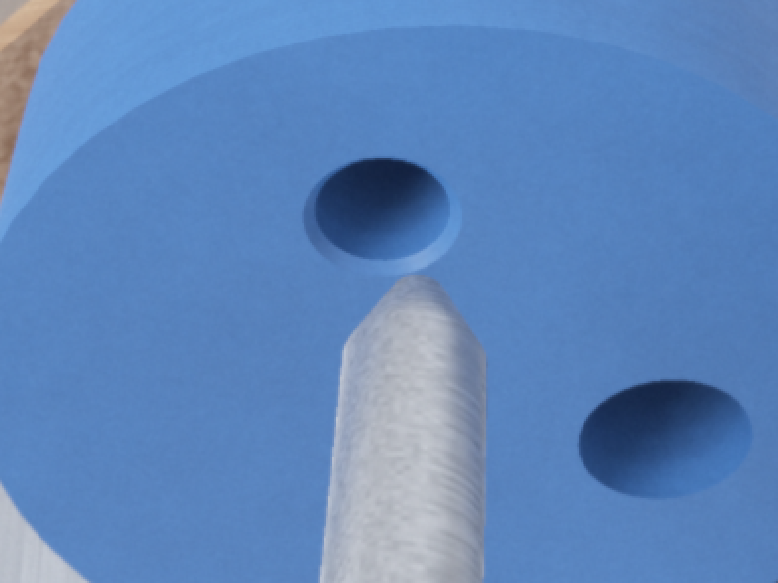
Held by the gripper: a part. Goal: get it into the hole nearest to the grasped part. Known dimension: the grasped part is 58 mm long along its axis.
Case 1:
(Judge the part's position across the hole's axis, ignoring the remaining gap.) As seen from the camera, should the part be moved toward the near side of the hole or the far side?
far
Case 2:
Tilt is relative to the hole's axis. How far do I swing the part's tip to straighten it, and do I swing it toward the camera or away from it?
6°, away from the camera
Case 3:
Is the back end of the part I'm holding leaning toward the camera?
No.
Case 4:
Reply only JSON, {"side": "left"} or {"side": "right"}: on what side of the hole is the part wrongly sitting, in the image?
{"side": "right"}
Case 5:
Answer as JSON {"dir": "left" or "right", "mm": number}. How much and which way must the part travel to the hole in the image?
{"dir": "left", "mm": 2.4}
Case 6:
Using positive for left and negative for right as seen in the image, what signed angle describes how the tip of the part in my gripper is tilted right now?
-4°
